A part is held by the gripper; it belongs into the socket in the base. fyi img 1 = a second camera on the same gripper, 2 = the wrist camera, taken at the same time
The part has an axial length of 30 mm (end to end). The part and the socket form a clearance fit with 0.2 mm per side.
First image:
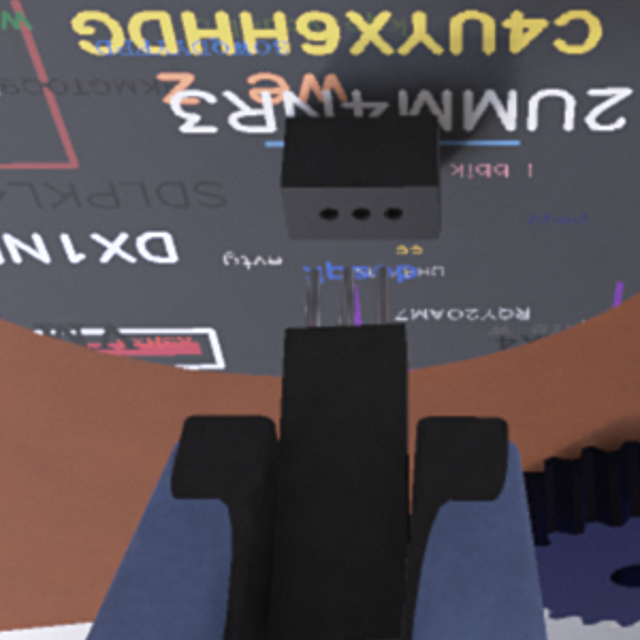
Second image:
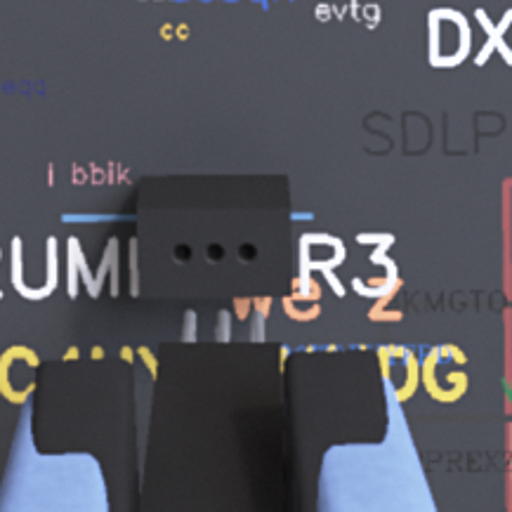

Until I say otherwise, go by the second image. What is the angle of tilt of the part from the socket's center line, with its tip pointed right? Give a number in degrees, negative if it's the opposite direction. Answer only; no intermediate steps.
1

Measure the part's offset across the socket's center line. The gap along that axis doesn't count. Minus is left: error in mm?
0.7 mm

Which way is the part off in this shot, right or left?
It's off to the right.

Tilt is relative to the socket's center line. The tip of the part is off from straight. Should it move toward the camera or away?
away

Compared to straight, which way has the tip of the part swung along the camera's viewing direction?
Toward the camera

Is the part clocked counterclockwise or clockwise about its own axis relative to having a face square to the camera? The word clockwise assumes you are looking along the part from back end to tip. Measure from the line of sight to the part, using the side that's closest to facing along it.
Counterclockwise

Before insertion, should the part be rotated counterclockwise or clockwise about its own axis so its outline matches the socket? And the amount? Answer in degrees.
Clockwise, 1°

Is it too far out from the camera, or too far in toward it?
Too far out from the camera, 1.9 mm.

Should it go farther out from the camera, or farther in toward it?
Farther in toward the camera, 1.9 mm.

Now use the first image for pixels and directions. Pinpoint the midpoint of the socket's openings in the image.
[362, 214]

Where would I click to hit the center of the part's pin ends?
[348, 271]

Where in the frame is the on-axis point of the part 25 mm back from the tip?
[342, 573]

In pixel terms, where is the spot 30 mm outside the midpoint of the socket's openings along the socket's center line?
[347, 574]

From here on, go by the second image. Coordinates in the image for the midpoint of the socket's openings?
[214, 253]

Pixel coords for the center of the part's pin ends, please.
[223, 316]

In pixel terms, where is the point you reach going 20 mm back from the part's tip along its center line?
[214, 490]

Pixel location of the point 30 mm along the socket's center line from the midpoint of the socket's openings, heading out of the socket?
[211, 463]

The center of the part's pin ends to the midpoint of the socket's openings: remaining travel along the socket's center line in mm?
6.7 mm

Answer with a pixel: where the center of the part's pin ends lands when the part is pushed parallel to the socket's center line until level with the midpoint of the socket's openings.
[223, 277]

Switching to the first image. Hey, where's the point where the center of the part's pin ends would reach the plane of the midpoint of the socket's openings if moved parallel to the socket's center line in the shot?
[351, 200]
